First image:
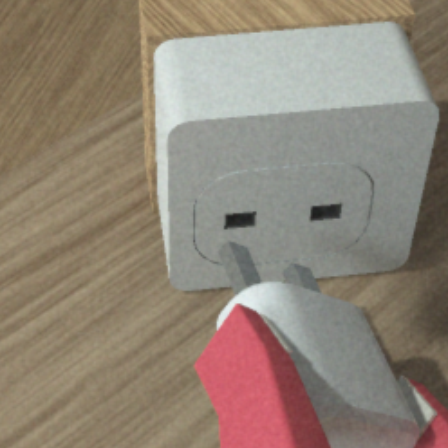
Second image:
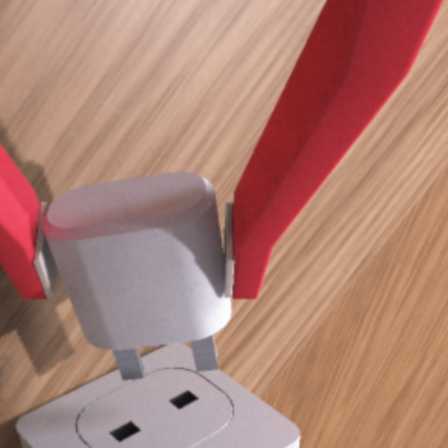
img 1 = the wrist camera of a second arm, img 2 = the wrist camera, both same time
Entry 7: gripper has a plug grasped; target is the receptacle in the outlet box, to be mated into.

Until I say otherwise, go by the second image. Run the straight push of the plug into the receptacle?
Not yet. Tilt the plug's back end 7 deg to the right and 5 deg further from the camera, pivoting on its tip. Turn it 39 deg anticlockwise, as seen from its back end. Shift the plug 6.0 mm to the left and 3.8 mm nearer to the camera. Then slide it straight in.
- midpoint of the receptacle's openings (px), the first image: (283, 216)
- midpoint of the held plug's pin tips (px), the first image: (264, 258)
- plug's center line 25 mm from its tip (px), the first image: (299, 341)
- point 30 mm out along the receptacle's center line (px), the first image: (307, 312)
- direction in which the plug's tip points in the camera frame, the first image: [-0.26, -0.66, 0.70]
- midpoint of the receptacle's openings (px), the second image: (155, 415)
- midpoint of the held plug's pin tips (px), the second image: (170, 371)
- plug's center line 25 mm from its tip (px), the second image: (152, 301)
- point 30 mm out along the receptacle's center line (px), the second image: (144, 331)
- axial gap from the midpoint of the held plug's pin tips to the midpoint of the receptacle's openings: 13.0 mm
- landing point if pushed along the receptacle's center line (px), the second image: (173, 405)
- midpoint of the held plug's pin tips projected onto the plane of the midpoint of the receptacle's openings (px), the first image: (255, 218)
